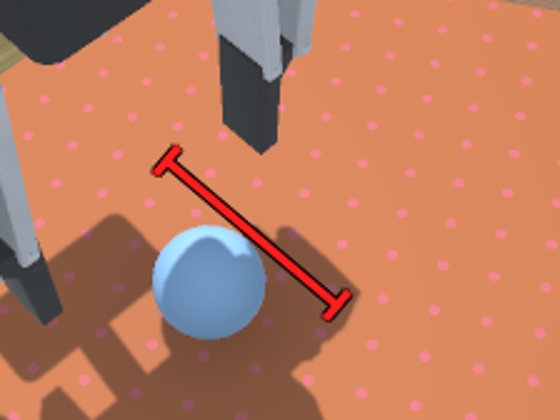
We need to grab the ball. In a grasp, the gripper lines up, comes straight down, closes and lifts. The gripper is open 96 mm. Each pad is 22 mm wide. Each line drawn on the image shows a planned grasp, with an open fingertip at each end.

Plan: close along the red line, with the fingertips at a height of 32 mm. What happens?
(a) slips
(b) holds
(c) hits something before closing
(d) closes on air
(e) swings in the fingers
a
